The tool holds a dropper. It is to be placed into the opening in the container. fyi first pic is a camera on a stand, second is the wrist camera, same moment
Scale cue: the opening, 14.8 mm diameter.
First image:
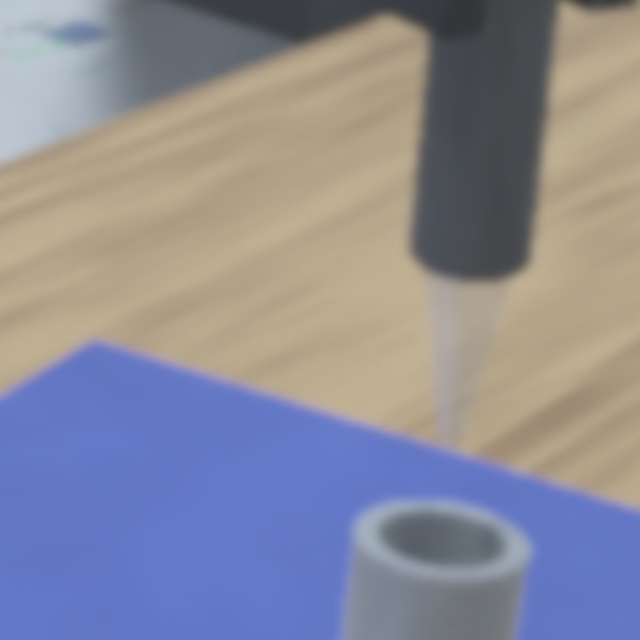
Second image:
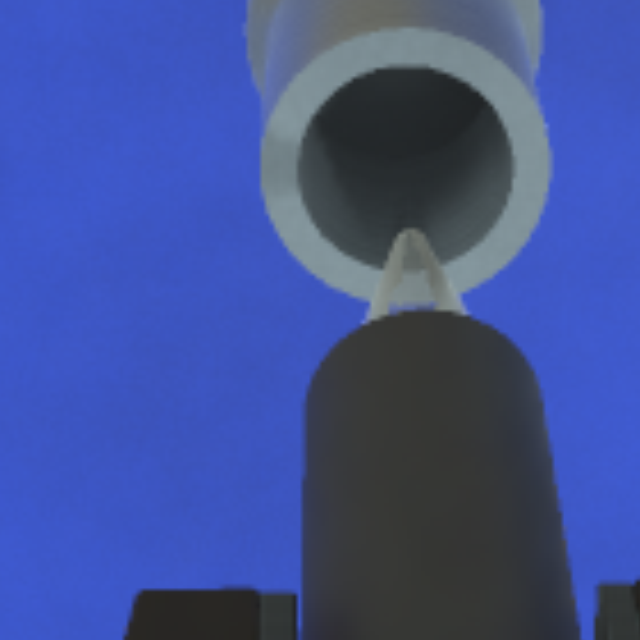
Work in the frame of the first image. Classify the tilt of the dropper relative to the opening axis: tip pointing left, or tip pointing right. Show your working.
Tip at (449, 449)
30 mm back along its center line: (476, 192)
If it were straight, that would be at (485, 196)
The difference has a component of 9.4 px left
At about 9.32 px/mm, that's 9.4 / 9.32 = 1.0 mm
Its rear end leans asin(1.0 / 30) = 2° that way, so its tip points right
=> Right
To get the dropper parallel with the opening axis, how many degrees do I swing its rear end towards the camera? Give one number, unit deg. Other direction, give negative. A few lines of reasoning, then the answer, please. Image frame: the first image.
Tip at (449, 449)
30 mm back along its center line: (476, 192)
If it were straight, that would be at (485, 196)
The difference has a component of 3.2 px away from the camera
At about 3.28 px/mm, that's 3.2 / 3.28 = 1.0 mm
Its rear end leans asin(1.0 / 30) = 2° that way, so its tip points towards the camera
=> 2
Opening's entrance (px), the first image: (442, 539)
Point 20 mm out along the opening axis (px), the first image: (465, 375)
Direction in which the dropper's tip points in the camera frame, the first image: [-0.07, 0.91, 0.41]
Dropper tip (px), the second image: (410, 243)
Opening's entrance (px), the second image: (405, 171)
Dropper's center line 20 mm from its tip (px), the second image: (421, 393)
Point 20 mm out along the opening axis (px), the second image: (415, 290)
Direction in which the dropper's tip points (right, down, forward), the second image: [-0.03, -0.57, 0.82]
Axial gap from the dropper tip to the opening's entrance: 10.7 mm
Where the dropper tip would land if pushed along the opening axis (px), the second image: (405, 182)
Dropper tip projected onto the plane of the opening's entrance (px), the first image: (437, 536)
